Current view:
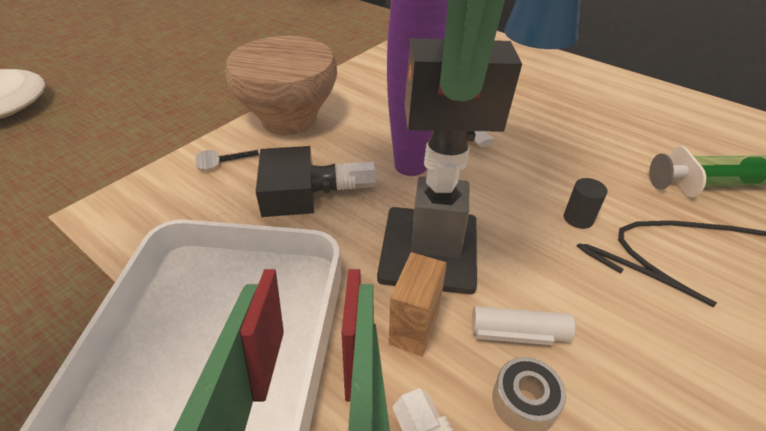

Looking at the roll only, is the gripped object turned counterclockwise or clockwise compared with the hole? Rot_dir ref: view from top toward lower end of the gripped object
counterclockwise

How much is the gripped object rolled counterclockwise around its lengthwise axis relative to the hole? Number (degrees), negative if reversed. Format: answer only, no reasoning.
10

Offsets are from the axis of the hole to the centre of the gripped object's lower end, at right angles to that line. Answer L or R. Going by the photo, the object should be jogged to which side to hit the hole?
R

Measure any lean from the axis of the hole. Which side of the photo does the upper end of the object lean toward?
The right.

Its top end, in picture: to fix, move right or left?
left

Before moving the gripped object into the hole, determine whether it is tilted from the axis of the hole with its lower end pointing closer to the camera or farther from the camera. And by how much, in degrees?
farther, 1 deg

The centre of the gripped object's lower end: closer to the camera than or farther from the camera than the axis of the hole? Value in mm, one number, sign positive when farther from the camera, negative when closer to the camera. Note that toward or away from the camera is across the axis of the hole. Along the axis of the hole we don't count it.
2.2

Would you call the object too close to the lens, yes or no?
No

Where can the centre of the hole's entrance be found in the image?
[442, 193]

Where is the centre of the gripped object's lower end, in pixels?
[441, 183]

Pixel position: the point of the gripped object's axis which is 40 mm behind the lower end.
[454, 110]

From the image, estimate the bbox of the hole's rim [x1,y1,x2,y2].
[425, 182, 460, 204]

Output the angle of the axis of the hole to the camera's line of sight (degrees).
49 deg

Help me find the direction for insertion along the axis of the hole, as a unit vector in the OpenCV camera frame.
[-0.01, 0.72, 0.69]

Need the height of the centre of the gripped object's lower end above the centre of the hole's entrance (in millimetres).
3.7 mm

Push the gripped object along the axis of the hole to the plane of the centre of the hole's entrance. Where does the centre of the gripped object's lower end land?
[440, 189]

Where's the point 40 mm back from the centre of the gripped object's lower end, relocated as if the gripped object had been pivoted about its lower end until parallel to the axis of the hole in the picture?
[450, 109]
